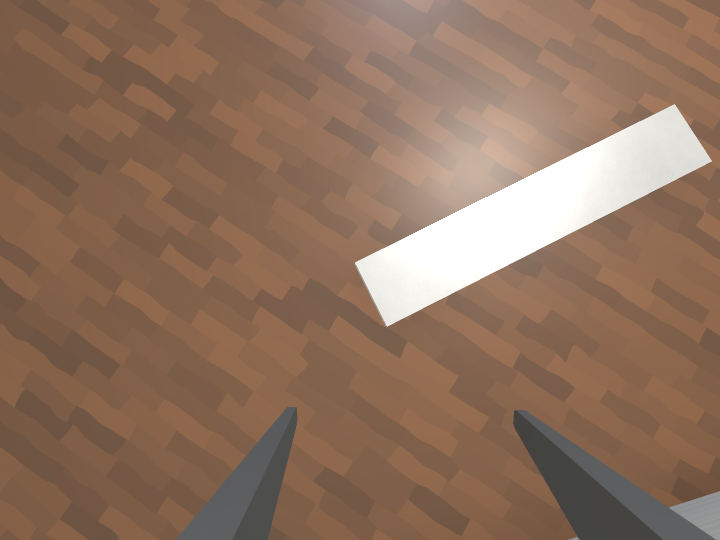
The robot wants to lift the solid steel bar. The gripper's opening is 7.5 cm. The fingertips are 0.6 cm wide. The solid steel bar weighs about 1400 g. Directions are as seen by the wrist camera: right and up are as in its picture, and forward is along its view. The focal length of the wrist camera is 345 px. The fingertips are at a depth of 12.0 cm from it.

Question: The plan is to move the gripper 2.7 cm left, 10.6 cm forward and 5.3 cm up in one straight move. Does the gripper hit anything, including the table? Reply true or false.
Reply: true

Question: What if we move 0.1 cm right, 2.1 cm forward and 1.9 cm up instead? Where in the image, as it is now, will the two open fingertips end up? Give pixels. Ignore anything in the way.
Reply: [309, 346] and [493, 348]

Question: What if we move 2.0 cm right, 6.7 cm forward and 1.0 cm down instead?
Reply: [357, 380] and [495, 382]

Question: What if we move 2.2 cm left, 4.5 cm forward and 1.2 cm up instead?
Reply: [268, 349] and [425, 351]

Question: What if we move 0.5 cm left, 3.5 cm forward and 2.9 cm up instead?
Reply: [301, 317] and [468, 320]

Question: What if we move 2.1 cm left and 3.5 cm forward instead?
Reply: [264, 381] and [431, 383]

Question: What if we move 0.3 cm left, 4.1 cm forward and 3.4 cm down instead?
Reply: [306, 450] and [467, 453]

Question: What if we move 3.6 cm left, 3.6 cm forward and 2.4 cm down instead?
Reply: [233, 432] and [398, 435]
